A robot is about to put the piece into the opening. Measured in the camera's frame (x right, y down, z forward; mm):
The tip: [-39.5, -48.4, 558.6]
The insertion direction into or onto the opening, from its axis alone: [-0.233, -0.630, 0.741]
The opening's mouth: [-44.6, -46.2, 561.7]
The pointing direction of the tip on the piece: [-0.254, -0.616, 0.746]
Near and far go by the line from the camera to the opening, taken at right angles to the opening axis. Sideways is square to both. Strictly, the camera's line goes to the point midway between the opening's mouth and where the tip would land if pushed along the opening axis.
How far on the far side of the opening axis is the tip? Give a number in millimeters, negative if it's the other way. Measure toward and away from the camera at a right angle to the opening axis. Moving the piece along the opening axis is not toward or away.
-2.7

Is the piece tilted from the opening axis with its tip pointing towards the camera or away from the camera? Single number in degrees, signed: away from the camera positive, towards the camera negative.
1

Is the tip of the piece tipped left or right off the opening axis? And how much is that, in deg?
left, 1°

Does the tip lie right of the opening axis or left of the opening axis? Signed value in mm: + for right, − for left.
5.4
